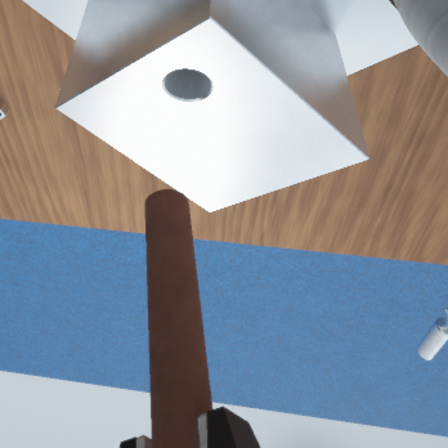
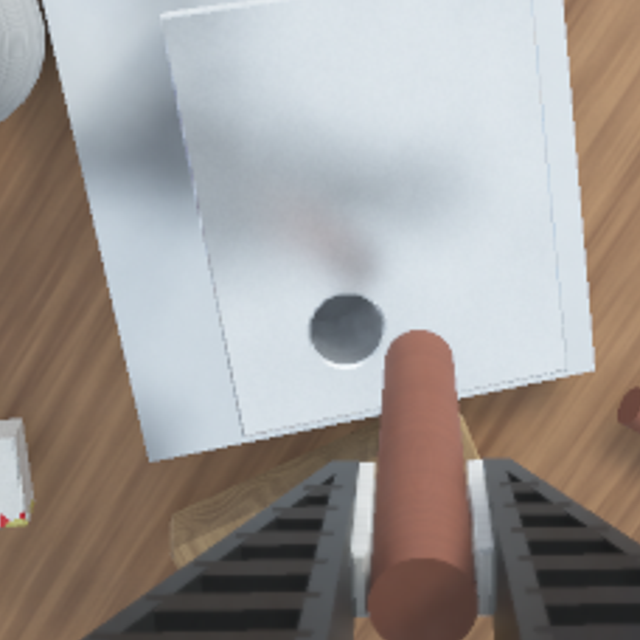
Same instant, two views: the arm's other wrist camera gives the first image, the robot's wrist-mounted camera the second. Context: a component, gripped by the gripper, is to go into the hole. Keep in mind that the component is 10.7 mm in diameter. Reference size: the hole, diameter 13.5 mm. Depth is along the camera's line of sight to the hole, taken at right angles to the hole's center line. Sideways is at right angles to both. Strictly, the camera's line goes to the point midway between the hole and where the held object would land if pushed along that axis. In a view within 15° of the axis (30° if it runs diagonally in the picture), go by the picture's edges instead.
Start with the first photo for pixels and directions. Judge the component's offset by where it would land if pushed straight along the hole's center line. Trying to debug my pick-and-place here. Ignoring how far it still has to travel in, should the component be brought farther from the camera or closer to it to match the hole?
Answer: Closer
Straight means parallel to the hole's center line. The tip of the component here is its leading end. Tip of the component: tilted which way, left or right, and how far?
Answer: 8° to the left
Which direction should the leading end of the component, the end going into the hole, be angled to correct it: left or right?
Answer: right
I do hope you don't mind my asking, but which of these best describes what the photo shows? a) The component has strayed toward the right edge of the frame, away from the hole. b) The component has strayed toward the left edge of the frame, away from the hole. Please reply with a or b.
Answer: b
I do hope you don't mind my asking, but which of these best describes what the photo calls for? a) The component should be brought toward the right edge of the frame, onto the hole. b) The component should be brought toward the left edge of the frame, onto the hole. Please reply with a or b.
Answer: a
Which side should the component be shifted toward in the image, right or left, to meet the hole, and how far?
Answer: Right, 3 mm
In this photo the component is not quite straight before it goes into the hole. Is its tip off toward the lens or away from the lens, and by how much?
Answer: Away from the lens, 9°
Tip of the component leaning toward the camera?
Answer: No
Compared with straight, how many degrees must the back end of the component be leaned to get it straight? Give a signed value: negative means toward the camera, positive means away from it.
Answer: +9°
